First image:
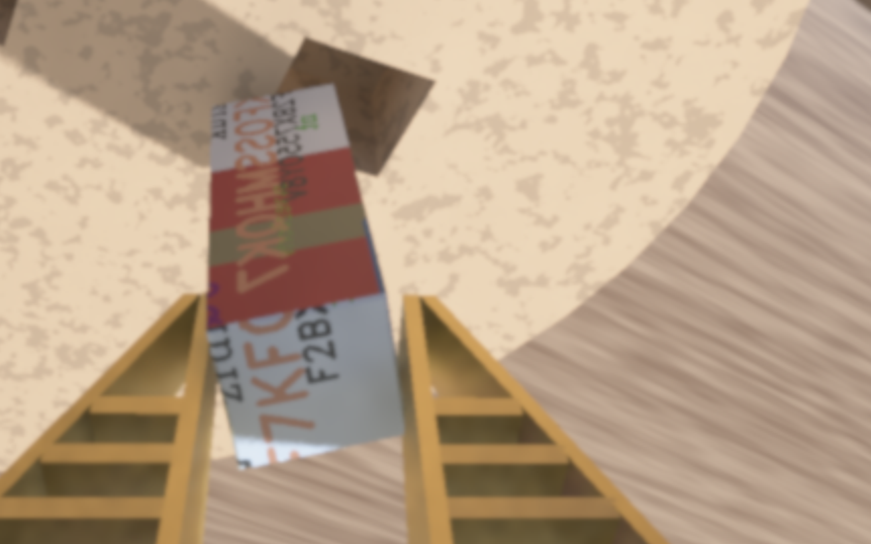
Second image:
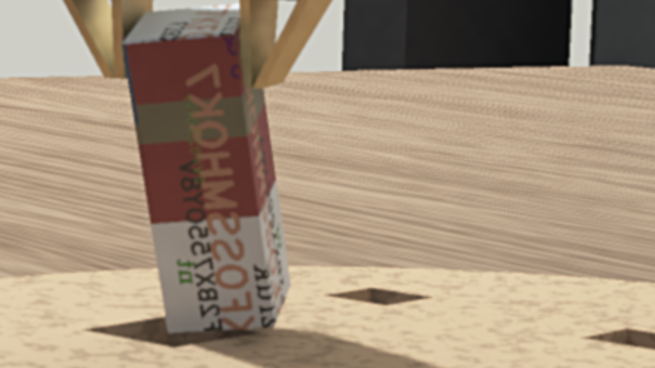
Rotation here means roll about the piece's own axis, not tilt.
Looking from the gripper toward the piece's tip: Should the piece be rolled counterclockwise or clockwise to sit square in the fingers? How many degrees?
10° clockwise
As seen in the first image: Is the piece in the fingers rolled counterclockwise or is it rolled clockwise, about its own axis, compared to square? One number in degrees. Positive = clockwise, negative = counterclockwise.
-10
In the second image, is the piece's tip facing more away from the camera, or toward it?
away
